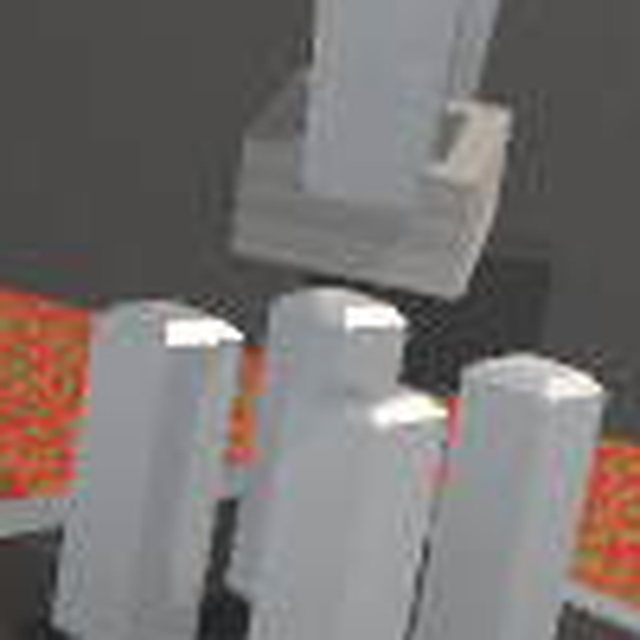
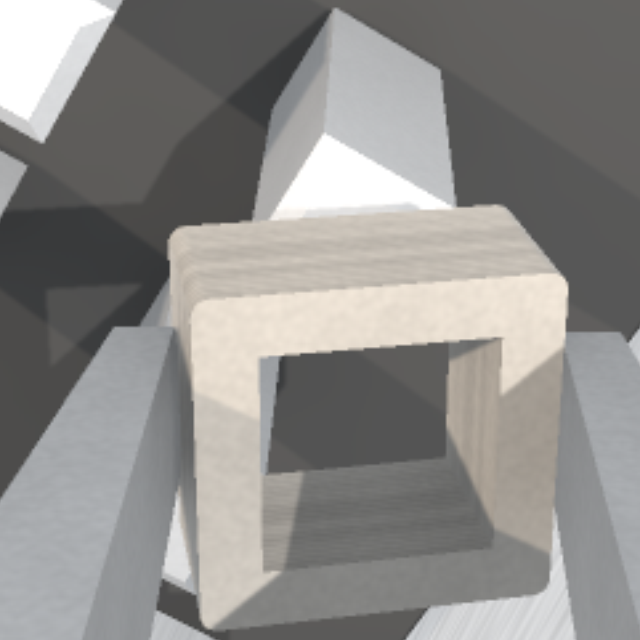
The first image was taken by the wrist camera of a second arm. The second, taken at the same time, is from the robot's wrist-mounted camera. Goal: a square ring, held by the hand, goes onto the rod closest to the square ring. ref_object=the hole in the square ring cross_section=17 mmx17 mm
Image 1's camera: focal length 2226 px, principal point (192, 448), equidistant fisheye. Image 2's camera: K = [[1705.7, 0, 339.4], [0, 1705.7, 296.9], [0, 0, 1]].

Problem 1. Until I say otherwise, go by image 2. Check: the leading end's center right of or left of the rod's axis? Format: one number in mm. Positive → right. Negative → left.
0
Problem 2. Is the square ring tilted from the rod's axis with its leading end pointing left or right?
left
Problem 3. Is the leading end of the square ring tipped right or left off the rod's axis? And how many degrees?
left, 12°
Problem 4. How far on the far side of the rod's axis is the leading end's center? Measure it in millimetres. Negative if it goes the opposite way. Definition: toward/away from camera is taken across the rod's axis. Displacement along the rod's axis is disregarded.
4
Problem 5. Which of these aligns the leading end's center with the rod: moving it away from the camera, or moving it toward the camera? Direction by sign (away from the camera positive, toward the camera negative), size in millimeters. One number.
-4
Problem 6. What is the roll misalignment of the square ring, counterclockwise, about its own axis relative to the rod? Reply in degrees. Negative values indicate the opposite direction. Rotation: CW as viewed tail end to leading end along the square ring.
31
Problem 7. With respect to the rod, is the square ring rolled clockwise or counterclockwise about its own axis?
counterclockwise
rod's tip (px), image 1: (371, 387)
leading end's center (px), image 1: (366, 235)
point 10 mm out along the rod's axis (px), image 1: (386, 304)
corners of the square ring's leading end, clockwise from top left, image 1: (282, 174), (494, 218), (459, 302), (228, 253)
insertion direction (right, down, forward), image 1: [-0.15, 0.95, 0.28]
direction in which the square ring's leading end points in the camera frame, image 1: [-0.10, 0.87, 0.48]
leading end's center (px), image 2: (341, 371)
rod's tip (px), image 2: (350, 242)
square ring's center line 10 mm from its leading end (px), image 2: (369, 431)
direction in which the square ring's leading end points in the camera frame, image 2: [-0.20, -0.40, 0.90]
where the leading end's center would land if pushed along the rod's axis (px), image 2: (345, 280)
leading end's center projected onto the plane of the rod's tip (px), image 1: (341, 380)
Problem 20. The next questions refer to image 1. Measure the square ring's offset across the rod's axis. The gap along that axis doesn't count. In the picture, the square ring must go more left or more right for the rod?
More right
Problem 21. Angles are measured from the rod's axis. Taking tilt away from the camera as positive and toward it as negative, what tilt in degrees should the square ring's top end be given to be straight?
+12°
